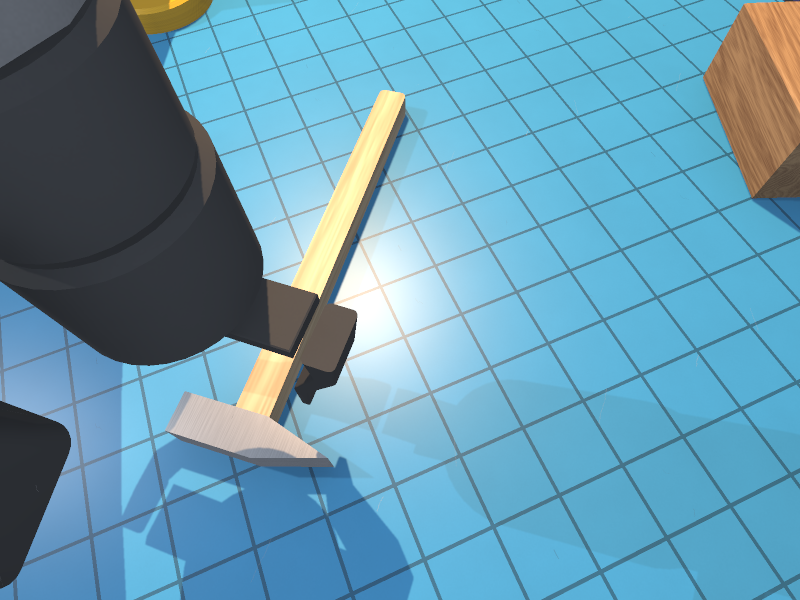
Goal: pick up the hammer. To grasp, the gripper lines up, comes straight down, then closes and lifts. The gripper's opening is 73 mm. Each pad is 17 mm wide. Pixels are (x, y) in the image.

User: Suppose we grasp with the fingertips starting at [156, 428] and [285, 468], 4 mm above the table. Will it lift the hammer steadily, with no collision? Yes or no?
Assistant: No
